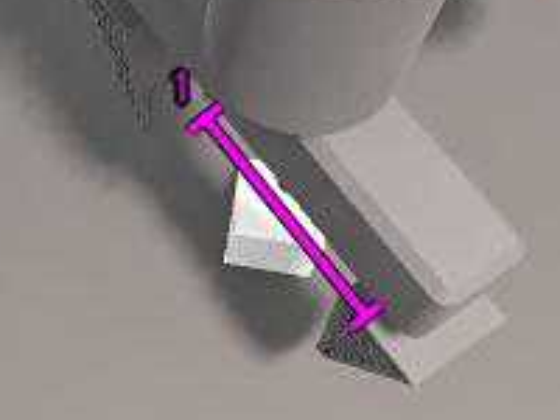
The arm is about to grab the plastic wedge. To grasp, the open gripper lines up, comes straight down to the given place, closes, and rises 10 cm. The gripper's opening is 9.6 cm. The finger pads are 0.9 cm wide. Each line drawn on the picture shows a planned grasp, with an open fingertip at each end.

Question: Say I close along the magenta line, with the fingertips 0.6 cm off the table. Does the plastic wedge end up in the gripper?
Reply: No
